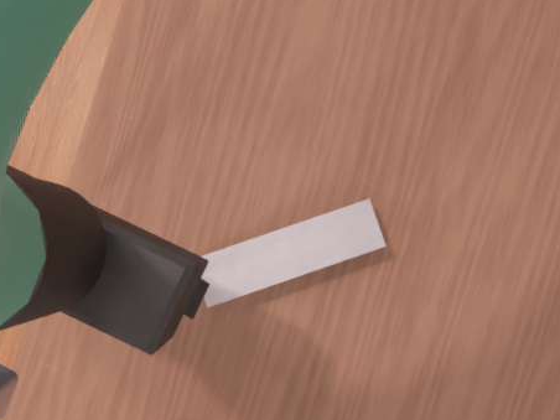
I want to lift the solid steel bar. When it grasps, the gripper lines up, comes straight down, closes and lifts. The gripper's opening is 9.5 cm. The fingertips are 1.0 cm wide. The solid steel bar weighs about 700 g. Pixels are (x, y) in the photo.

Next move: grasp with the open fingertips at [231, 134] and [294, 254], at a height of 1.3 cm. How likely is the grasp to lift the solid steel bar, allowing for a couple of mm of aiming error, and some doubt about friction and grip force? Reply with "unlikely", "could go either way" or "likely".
unlikely
